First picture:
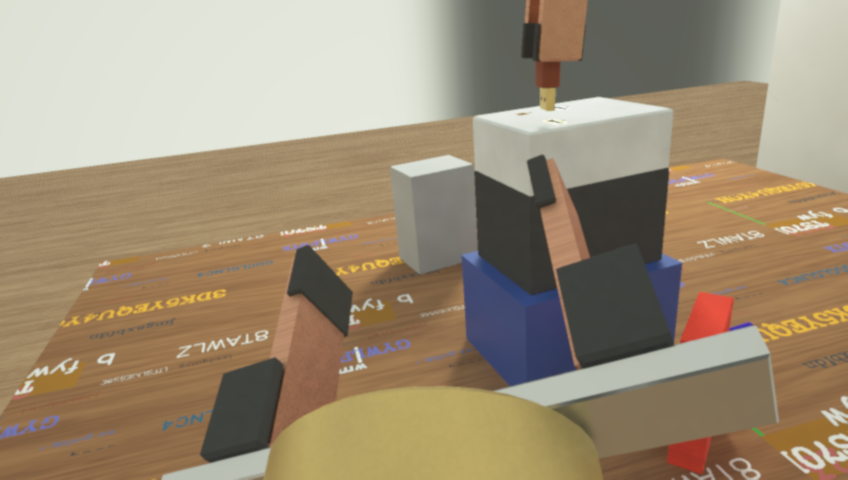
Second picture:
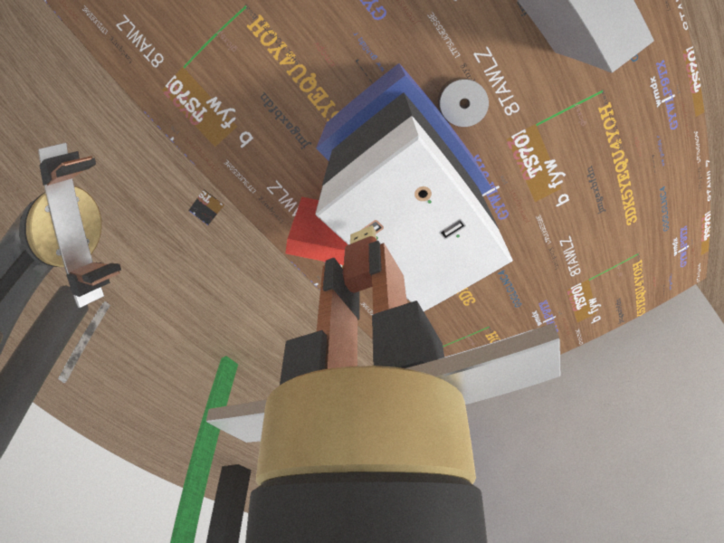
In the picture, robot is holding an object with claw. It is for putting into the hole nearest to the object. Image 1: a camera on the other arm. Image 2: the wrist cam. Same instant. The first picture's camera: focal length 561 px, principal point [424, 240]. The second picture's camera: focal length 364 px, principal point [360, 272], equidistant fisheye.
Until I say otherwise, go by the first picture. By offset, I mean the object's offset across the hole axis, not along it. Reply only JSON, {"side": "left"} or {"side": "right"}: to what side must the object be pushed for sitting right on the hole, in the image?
{"side": "right"}
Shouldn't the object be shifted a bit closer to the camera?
No
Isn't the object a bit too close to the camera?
Yes
